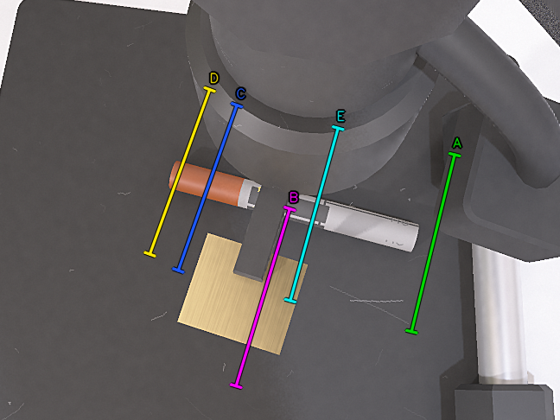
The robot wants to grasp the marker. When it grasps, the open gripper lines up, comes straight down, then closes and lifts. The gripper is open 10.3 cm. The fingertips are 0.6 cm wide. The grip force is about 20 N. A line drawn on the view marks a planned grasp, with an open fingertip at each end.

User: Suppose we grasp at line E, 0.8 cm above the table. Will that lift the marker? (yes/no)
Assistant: yes
